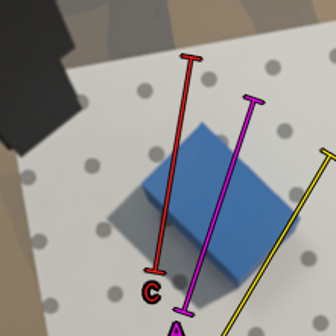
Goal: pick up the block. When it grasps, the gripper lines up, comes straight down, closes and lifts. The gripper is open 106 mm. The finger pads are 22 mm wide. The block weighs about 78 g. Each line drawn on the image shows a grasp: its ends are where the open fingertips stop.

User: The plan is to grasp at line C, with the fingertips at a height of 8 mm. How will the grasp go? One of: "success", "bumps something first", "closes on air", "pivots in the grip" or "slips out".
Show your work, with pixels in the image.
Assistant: Open fingertips: (154, 271) and (191, 57)
Way in: clear.
The fingers overlap it by 27 mm from their tips.
They meet a corner or a slope.
That's too steep for friction to hold.
Answer: slips out
